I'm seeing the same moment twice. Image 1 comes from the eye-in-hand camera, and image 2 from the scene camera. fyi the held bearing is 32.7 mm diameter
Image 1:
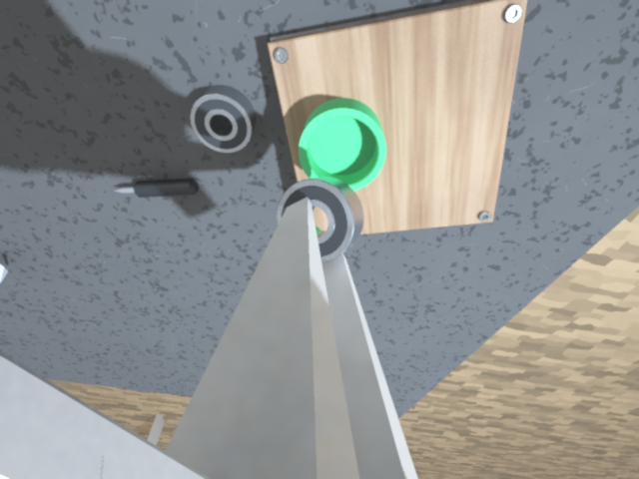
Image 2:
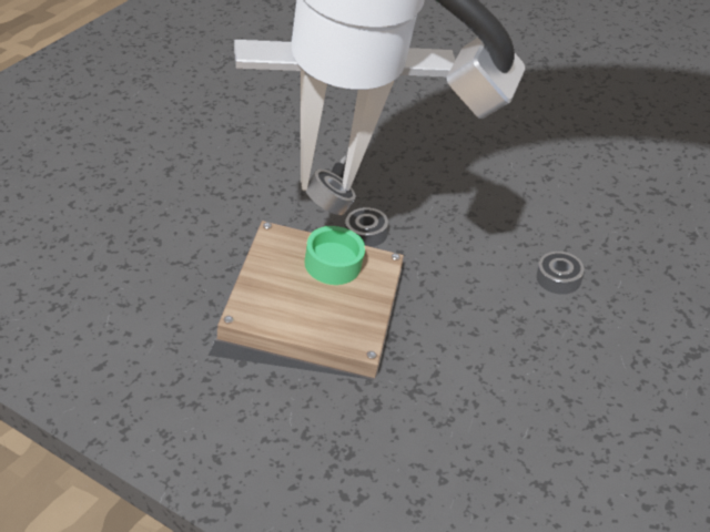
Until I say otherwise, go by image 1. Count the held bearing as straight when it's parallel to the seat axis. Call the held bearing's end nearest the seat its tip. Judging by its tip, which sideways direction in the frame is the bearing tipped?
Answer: Right
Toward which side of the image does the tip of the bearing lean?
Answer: Right
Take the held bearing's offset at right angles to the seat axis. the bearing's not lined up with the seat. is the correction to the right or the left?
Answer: to the right
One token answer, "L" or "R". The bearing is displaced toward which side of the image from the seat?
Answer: L
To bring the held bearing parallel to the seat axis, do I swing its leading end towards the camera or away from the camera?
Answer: Towards
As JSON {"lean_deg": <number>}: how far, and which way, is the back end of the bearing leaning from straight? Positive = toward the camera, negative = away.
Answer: {"lean_deg": 20}
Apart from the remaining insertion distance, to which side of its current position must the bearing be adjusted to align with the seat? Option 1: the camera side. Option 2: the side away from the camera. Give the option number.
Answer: 1
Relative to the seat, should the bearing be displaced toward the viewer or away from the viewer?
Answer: Toward the viewer
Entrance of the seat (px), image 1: [341, 153]
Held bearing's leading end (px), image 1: [325, 216]
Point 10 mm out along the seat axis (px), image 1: [341, 162]
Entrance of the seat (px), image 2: [336, 245]
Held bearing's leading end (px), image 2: [325, 198]
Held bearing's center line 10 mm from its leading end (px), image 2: [333, 187]
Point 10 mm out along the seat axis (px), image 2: [337, 235]
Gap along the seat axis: 32.7 mm
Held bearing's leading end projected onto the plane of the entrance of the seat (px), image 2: [319, 234]
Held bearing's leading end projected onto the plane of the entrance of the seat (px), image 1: [329, 181]
